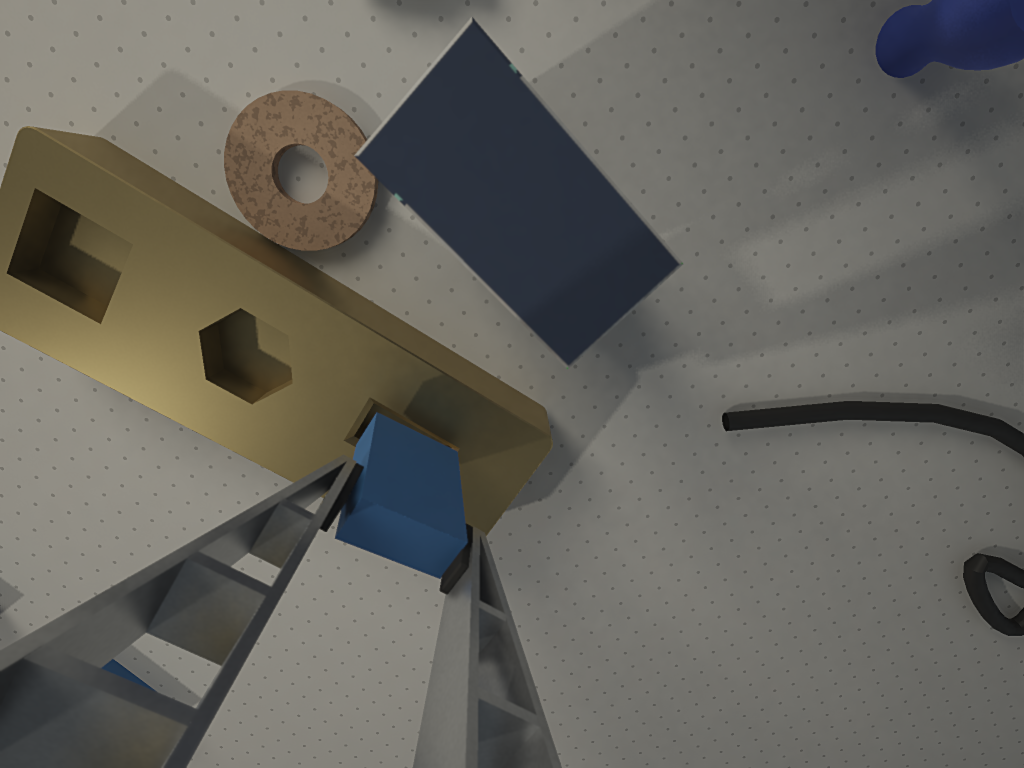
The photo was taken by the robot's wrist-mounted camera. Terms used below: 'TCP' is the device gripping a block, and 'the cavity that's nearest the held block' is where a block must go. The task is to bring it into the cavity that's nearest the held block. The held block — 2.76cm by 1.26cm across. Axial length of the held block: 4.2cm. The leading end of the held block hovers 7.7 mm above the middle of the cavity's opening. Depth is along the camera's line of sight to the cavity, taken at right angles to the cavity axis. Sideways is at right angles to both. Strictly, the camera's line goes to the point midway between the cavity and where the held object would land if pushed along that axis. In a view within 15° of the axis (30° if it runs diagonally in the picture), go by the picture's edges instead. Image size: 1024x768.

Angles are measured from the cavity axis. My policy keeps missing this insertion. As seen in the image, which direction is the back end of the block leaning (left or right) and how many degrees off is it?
Right, 9 degrees
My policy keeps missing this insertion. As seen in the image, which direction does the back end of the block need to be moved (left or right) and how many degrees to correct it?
Left, 9 degrees
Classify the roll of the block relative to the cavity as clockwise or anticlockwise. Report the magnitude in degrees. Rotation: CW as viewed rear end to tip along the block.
1 degree clockwise
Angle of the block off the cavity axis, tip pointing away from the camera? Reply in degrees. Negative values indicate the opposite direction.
-1
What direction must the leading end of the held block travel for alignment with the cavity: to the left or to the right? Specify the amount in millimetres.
2 mm left
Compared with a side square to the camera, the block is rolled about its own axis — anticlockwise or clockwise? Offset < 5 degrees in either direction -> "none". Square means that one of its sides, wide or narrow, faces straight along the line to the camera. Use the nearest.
Clockwise
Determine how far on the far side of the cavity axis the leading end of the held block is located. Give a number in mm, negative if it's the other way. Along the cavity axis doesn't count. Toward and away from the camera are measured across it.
-4
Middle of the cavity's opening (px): (402, 444)
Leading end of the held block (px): (407, 448)
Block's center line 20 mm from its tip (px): (405, 486)
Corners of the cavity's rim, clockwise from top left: (372, 405), (451, 450), (430, 481), (352, 438)
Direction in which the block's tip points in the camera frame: [-0.15, -0.40, 0.90]
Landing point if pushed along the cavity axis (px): (412, 437)
